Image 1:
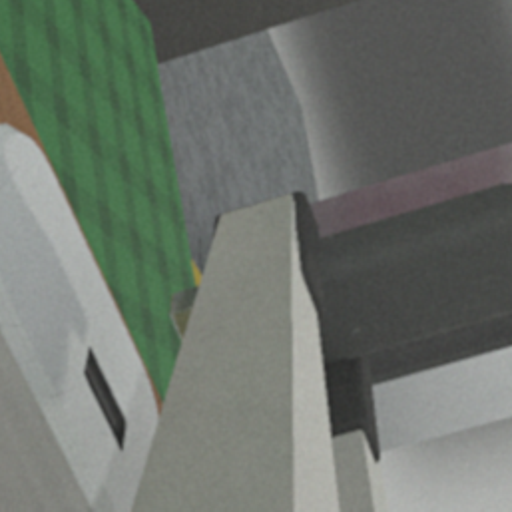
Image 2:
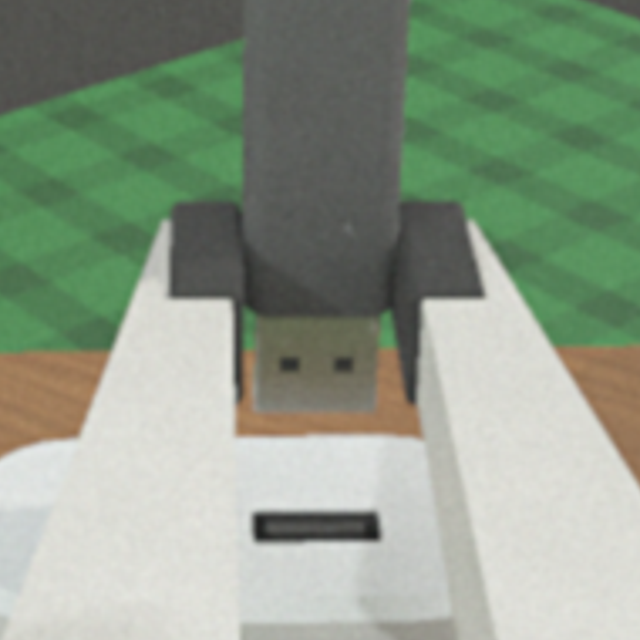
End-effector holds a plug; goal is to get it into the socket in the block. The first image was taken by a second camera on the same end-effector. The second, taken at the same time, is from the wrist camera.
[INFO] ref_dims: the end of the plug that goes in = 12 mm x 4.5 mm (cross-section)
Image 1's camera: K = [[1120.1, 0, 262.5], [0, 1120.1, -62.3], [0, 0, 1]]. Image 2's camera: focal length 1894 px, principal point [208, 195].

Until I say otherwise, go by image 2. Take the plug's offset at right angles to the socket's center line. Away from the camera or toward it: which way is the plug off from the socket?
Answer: away

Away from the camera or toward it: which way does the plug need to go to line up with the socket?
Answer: toward

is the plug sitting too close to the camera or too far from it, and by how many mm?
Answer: too far from the camera, 6.5 mm
